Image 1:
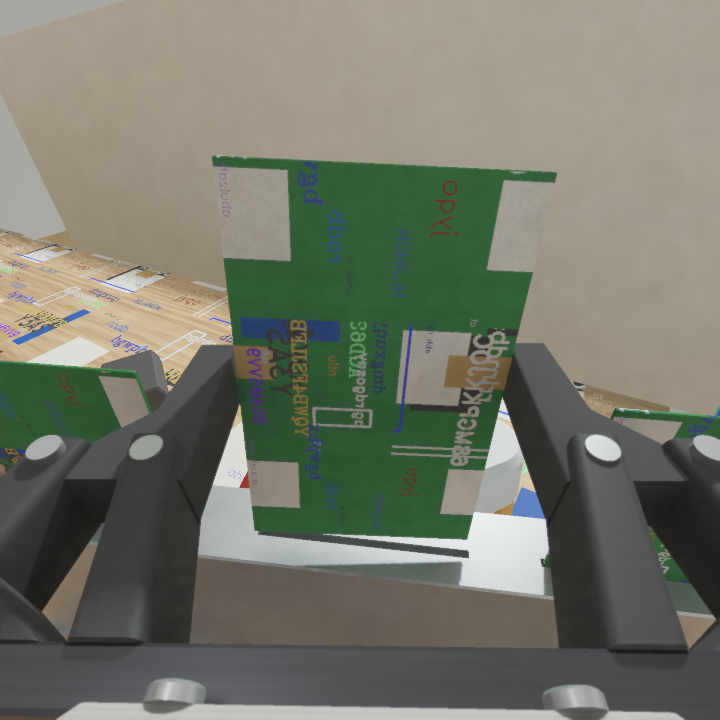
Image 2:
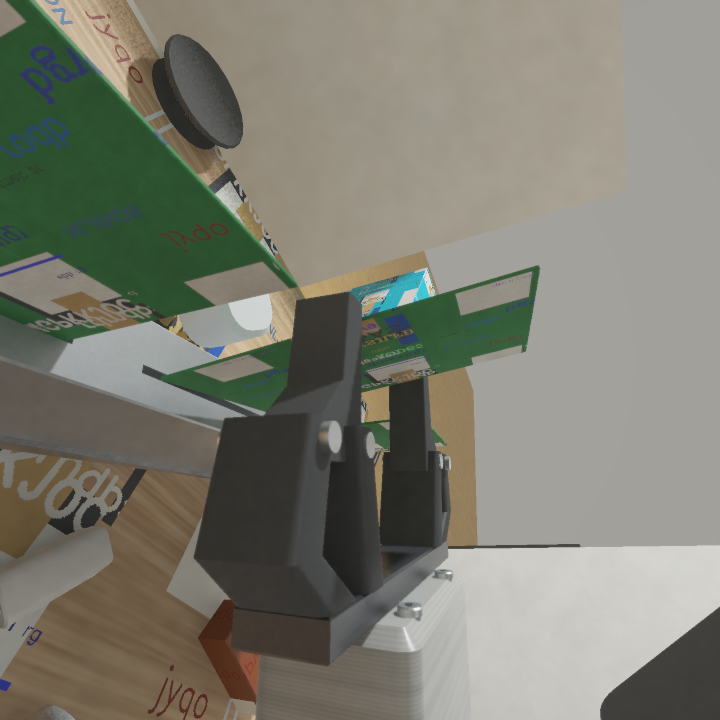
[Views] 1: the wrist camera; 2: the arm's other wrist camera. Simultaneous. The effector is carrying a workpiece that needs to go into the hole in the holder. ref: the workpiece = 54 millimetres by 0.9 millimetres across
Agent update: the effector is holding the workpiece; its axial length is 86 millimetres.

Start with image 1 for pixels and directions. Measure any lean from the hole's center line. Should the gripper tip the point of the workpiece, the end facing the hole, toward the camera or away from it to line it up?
Away from it
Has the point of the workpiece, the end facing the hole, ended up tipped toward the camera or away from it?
Toward the camera
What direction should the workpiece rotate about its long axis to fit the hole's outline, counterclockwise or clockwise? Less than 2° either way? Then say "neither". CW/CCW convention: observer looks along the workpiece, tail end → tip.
clockwise
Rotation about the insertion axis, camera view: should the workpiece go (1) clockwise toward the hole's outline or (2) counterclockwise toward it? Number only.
1
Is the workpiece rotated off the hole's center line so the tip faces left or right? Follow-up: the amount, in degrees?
2° left
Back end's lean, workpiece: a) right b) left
a
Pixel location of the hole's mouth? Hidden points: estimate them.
[361, 542]
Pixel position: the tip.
[361, 534]
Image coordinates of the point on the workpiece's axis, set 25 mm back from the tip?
[365, 459]
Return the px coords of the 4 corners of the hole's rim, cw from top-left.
[260, 527], [467, 550], [468, 558], [257, 534]
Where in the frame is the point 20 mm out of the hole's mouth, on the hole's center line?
[361, 494]
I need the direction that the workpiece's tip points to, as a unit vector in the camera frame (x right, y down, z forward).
[-0.04, 0.87, 0.48]
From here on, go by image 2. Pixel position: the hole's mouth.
[216, 399]
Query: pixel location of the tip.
[228, 399]
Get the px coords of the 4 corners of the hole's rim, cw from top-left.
[143, 364], [266, 417], [265, 424], [142, 373]
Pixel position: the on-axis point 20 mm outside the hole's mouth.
[275, 390]
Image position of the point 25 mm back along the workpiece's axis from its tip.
[305, 378]
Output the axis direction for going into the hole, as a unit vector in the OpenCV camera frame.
[-0.94, 0.16, 0.31]
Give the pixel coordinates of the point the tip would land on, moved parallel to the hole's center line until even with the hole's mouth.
[216, 401]
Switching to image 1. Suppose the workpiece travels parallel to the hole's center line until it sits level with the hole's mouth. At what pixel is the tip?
[361, 543]
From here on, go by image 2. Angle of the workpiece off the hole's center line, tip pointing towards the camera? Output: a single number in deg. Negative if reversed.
4
